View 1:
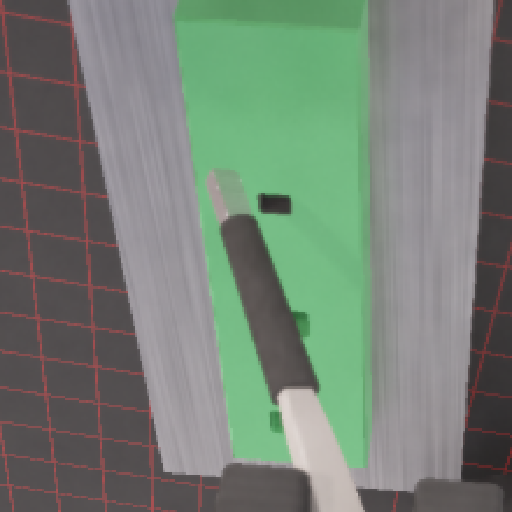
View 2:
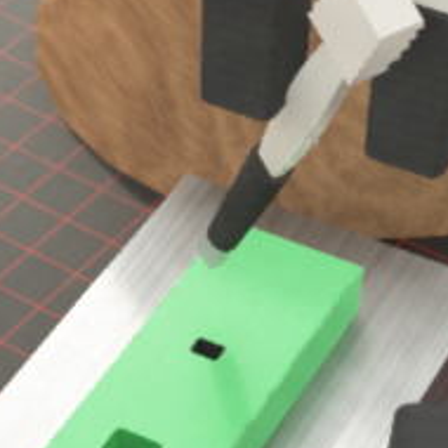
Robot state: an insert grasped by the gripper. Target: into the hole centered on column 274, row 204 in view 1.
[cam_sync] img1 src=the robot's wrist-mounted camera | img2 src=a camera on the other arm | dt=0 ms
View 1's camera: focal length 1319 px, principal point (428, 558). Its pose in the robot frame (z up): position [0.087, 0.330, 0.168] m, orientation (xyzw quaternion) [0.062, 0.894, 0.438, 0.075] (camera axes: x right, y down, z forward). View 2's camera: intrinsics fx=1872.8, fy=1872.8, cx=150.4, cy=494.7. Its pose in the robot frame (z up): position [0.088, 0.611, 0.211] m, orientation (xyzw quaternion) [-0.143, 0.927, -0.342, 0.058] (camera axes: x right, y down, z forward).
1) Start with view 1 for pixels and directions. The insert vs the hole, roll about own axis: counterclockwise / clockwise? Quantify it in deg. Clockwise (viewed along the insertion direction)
29° clockwise
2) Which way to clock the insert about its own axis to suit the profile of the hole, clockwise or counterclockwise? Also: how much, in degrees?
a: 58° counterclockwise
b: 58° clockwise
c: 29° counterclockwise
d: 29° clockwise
c
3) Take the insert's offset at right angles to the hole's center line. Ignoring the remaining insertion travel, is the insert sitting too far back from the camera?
No.
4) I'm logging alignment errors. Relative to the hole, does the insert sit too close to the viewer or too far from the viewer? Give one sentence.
It sits too close to the viewer.
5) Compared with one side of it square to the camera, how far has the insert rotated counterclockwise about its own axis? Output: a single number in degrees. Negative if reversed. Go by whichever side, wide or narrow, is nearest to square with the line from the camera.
-36
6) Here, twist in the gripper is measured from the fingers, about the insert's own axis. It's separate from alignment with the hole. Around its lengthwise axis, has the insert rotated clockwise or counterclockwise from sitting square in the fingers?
Clockwise
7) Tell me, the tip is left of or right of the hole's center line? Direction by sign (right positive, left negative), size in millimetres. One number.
-7.5
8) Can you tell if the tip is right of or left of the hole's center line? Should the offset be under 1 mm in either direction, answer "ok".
Left
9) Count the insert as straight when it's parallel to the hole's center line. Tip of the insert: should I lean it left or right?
Right.
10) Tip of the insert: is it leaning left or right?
Left.
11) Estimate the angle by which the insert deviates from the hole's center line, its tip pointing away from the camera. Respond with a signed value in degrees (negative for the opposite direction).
-9
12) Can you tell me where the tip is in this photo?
(220, 174)
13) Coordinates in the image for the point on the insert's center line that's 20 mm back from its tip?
(266, 307)
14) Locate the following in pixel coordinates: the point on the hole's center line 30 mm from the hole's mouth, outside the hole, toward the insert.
(236, 363)
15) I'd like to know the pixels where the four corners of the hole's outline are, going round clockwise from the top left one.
(258, 194), (290, 196), (291, 215), (259, 212)
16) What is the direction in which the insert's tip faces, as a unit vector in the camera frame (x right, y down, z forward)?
[-0.32, -0.89, 0.33]
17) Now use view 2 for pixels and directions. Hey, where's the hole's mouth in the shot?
(207, 349)
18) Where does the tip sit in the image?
(209, 256)
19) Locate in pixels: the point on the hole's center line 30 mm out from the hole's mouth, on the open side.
(210, 180)
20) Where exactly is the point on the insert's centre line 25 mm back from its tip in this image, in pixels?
(256, 184)
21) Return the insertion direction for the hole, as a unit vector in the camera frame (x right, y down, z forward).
[0.01, 0.65, 0.76]
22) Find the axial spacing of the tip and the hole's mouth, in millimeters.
7.2
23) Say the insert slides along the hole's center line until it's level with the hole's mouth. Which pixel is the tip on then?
(209, 294)
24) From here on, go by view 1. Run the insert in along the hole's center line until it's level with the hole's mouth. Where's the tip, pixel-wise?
(230, 139)
